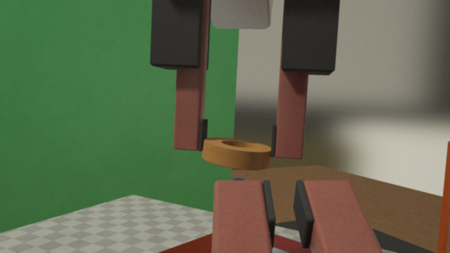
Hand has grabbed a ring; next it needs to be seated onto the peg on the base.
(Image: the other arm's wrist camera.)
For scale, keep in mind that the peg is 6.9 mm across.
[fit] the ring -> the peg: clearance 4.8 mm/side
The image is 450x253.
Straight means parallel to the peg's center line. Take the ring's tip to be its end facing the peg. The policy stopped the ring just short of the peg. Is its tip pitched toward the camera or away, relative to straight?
Its tip is pitched away from the camera.
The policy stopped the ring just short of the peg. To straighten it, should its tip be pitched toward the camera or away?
Its tip should be pitched toward the camera.
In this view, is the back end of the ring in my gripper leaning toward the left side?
No
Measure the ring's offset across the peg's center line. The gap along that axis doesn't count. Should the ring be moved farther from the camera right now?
Yes
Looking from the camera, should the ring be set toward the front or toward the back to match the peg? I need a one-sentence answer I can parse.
It should be set toward the back.
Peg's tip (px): [239, 178]
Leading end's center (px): [235, 161]
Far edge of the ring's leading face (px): [236, 154]
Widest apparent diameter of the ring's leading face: 68 px
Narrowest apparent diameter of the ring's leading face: 14 px
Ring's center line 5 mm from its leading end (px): [237, 151]
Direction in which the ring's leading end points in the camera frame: [-0.13, 0.98, 0.12]
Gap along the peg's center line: 12.1 mm
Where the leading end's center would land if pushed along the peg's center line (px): [234, 185]
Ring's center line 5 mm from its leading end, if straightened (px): [236, 151]
